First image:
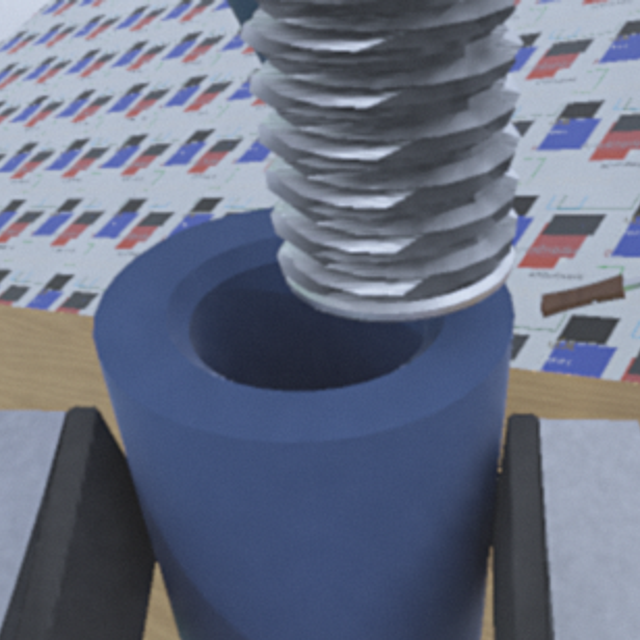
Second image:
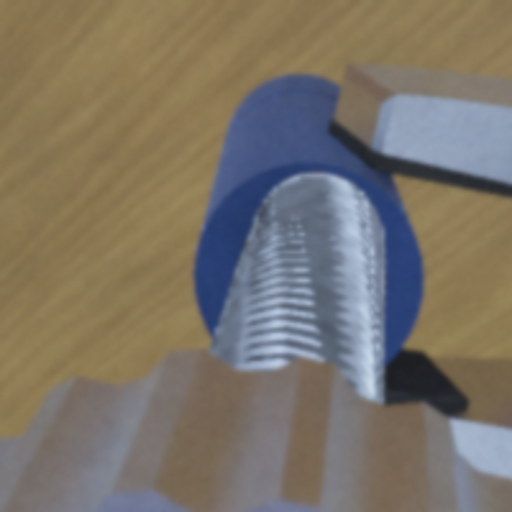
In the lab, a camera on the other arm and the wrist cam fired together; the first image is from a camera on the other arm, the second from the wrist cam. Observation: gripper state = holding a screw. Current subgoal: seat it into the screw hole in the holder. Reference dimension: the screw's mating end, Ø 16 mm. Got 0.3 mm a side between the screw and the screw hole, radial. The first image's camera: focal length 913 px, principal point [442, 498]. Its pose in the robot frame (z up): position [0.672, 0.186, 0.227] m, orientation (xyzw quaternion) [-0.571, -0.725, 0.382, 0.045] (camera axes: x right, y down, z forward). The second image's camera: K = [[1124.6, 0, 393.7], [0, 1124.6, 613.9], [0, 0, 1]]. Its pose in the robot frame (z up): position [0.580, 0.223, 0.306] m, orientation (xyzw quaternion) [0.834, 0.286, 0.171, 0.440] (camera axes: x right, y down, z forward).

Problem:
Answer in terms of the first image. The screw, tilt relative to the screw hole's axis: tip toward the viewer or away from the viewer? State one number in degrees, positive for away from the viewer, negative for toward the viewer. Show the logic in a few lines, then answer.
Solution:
If it were straight, the screw would be seen about 59° from end-on
It's seen about 63° from end-on
Its tail end leans 63 - 59 = 4° away from the viewer, so its tip points toward the viewer
Answer: -4
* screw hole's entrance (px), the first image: [308, 304]
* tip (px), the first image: [399, 266]
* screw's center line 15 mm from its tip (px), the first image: [382, 23]
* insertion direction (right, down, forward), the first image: [-0.03, 0.70, 0.71]
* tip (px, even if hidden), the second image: [318, 238]
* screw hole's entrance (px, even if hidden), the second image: [309, 284]
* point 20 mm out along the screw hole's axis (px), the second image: [313, 336]
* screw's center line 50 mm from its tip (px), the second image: [287, 422]
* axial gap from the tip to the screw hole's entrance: 2.9 mm
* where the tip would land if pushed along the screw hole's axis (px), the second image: [318, 232]
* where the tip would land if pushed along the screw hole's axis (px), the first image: [399, 303]
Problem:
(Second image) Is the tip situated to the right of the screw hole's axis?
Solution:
yes
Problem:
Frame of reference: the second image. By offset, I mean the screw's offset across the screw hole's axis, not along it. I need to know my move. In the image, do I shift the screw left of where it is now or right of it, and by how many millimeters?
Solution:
Left of it, 1.2 mm
